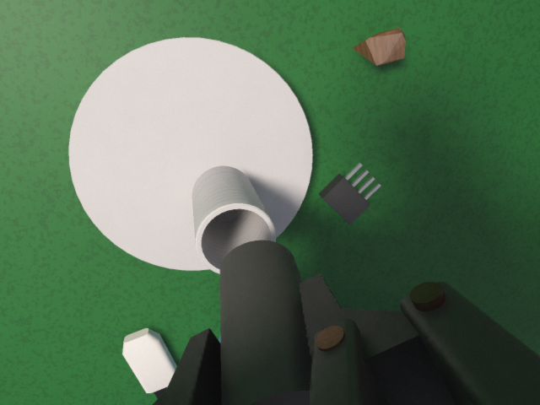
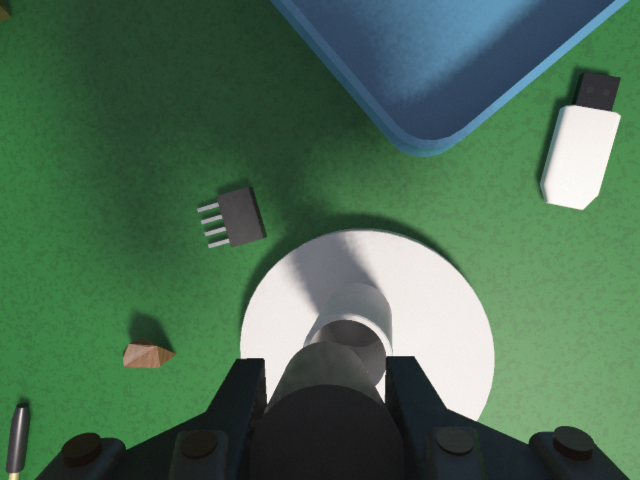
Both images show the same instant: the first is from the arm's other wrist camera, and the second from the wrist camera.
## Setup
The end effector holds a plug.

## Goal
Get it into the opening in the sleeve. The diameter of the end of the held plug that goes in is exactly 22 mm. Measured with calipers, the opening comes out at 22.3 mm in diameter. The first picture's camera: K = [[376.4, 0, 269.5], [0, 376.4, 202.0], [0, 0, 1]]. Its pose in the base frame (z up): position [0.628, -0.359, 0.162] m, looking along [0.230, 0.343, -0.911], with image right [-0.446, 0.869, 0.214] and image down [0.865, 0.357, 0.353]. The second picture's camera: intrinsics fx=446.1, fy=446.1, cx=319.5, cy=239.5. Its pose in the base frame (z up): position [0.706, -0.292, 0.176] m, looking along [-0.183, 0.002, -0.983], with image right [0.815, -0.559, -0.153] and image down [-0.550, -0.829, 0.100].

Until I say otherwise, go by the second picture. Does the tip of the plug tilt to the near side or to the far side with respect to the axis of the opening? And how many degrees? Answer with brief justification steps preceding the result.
Tip at [325, 384]
30 mm back along its center line: [326, 434]
If it were straight, that would be at [301, 458]
The difference has a component of 28.8 px to the near side
At about 5.42 px/mm, that's 28.8 / 5.42 = 5.3 mm
Its rear end leans asin(5.3 / 30) = 10° that way, so its tip points to the far side
So: Far side, 10 degrees
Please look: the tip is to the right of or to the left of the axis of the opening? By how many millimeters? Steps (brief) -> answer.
Tip at [325, 384], opening at [346, 358]
Gap along the axis ≈ 19.8 mm
Pushed straight in, it lands at [335, 355]
Its miss has a component of 11.5 px left
Scale that way ≈ 3.58 px/mm
Offset = 11.5 / 3.58 = 3.2 mm
So: Left, 3.2 mm
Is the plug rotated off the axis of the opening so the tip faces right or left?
Left
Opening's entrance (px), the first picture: [236, 241]
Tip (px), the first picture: [258, 270]
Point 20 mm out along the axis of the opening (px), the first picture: [246, 274]
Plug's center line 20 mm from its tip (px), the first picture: [269, 330]
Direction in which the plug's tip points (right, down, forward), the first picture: [-0.15, -0.53, 0.83]
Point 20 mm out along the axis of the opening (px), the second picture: [338, 388]
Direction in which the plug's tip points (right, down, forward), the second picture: [0.01, 0.04, 1.00]
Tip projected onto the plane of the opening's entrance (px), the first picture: [246, 238]
